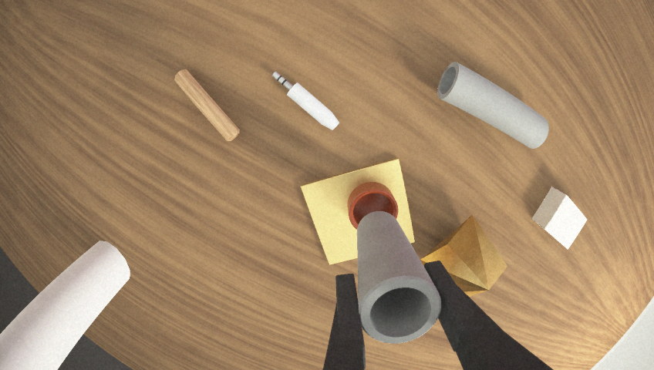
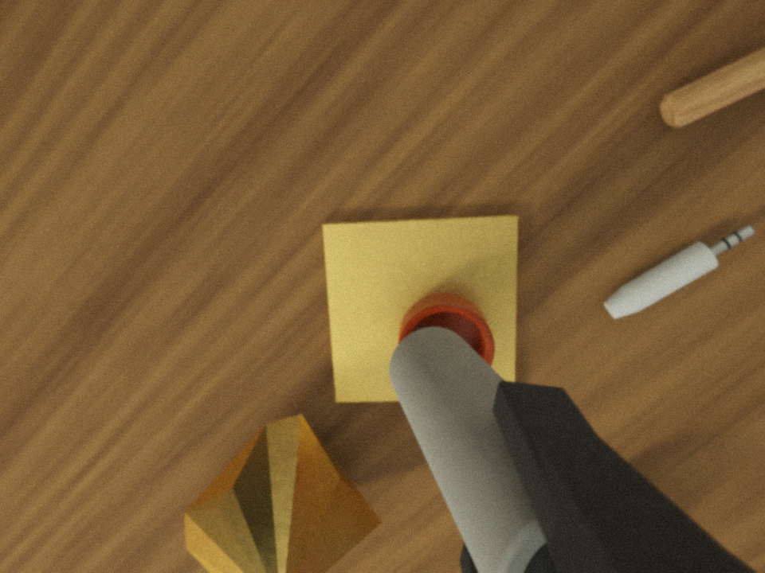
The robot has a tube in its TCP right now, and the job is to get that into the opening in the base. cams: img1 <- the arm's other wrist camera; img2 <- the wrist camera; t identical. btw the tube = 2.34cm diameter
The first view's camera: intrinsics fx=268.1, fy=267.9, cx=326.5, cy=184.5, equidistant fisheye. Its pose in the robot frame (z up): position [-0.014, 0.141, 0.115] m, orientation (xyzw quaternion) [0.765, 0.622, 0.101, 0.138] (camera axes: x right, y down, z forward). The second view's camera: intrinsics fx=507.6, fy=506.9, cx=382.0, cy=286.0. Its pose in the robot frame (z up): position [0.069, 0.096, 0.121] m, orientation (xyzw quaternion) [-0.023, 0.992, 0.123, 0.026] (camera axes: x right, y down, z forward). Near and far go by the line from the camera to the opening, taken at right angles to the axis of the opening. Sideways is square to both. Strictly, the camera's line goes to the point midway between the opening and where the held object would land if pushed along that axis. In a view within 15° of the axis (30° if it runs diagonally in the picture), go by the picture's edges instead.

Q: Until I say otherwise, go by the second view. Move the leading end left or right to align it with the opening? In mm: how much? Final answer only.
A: Right, 5 mm
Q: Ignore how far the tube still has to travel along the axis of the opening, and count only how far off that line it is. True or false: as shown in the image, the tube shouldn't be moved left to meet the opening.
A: True
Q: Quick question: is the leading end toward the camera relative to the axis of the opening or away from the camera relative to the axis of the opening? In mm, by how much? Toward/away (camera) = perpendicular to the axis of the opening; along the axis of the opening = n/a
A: Toward, 1 mm
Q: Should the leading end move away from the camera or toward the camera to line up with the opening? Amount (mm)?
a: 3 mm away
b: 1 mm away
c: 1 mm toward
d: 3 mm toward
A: b
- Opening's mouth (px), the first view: (373, 213)
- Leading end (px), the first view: (378, 232)
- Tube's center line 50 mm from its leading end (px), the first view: (390, 273)
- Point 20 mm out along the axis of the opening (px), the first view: (379, 230)
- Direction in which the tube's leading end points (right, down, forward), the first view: [0.10, -0.13, 0.99]
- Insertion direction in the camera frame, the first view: [0.02, -0.34, 0.94]
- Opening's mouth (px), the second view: (446, 350)
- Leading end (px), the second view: (431, 367)
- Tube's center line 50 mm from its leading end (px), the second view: (502, 469)
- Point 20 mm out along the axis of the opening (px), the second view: (450, 378)
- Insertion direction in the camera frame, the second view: [0.06, -0.24, 0.97]
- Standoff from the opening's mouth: 14 mm
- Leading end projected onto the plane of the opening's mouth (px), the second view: (429, 349)
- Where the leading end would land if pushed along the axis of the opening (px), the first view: (374, 220)
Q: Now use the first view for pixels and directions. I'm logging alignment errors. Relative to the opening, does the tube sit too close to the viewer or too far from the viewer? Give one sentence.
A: It sits too far from the viewer.
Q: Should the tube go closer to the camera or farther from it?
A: Closer
